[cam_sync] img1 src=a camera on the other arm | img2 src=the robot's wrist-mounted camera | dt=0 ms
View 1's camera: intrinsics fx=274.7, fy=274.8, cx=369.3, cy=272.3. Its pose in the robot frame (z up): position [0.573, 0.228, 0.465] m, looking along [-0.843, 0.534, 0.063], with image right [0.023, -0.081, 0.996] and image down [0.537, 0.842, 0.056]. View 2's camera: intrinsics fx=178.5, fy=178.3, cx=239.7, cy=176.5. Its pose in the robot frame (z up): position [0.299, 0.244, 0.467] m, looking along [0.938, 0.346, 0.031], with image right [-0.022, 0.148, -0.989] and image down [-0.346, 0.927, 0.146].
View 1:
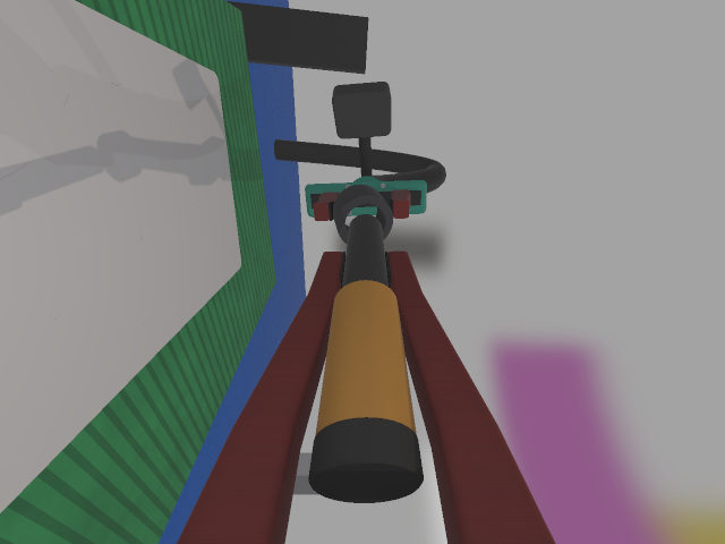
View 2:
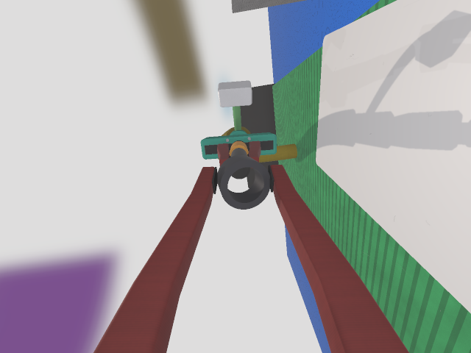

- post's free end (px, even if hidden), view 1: [365, 228]
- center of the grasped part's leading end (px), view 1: [365, 223]
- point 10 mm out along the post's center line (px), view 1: [365, 220]
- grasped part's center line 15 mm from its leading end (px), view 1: [360, 213]
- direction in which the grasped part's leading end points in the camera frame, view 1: [0.24, 0.57, -0.79]
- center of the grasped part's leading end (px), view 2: [239, 177]
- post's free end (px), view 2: [239, 169]
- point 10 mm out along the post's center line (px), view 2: [239, 172]
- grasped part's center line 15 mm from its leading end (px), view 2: [244, 183]
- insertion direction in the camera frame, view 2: [-0.01, -0.30, 0.95]
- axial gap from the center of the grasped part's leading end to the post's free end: 12 mm
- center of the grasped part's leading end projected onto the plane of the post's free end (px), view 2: [239, 173]
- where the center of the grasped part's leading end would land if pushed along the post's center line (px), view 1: [365, 233]
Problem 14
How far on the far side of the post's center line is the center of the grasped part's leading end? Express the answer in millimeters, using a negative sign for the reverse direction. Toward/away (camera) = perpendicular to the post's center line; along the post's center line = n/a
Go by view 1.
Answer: 3
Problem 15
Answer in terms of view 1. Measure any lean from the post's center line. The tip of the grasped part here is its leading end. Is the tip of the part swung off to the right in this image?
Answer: Yes.
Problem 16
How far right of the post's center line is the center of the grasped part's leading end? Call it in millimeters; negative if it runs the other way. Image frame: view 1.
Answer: 0
